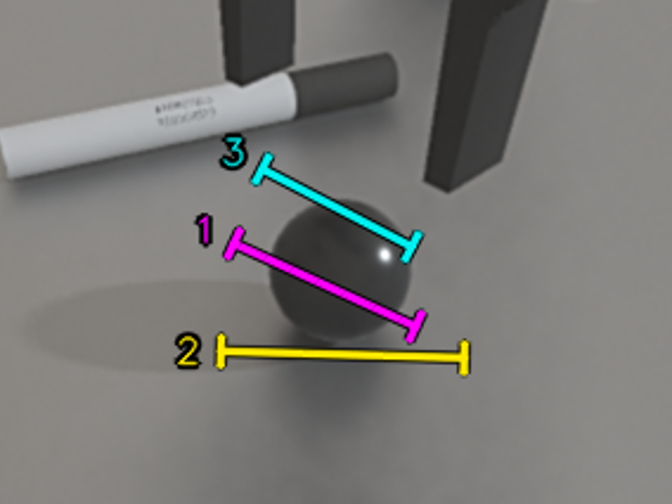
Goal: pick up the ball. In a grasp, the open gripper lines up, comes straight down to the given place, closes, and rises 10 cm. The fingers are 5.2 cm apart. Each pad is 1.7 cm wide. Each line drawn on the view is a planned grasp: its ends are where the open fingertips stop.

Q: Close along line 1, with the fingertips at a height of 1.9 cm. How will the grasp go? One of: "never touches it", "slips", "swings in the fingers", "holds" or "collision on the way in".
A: holds
